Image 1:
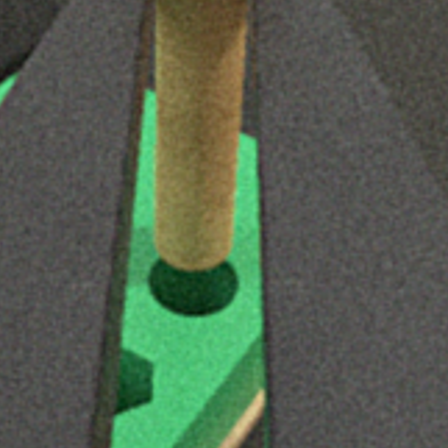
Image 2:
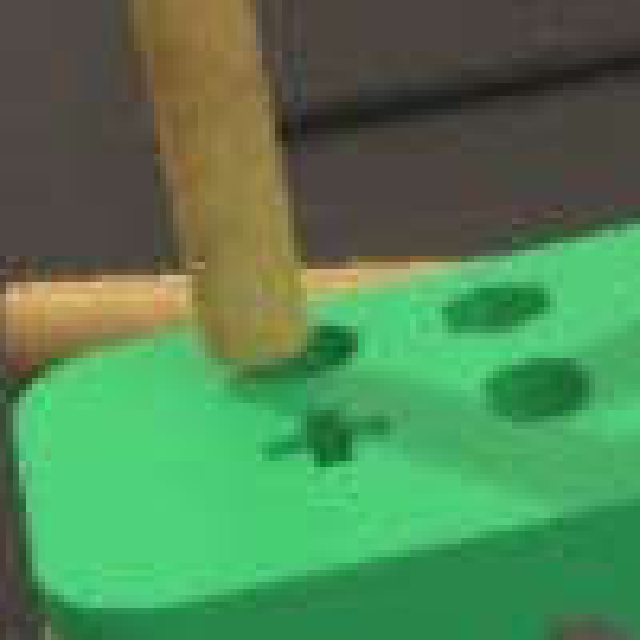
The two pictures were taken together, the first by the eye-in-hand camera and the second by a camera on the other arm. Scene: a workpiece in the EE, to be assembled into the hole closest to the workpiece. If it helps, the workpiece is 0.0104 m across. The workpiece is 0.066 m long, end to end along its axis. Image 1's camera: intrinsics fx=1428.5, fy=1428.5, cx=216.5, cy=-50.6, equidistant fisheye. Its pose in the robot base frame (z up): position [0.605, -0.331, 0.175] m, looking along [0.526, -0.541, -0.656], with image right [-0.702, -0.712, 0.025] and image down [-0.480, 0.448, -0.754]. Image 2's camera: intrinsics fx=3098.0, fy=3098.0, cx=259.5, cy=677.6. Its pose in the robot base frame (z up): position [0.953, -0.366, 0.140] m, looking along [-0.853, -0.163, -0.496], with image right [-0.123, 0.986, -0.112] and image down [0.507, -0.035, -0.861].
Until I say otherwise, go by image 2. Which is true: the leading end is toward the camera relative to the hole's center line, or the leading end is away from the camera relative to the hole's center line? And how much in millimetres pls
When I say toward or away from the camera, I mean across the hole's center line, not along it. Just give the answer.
Toward, 2.7 mm
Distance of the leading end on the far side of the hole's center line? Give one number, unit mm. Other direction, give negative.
-2.7
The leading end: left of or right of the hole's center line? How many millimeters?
Left, 3.8 mm
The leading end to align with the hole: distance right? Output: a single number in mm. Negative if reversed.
3.8
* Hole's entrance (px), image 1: (193, 281)
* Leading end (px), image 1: (193, 240)
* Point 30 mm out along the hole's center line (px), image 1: (206, 120)
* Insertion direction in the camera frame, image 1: [-0.06, 0.79, 0.60]
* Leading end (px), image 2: (256, 342)
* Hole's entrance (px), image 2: (298, 352)
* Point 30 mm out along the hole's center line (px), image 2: (239, 56)
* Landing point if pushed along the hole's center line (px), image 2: (262, 372)
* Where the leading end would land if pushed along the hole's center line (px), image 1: (192, 255)
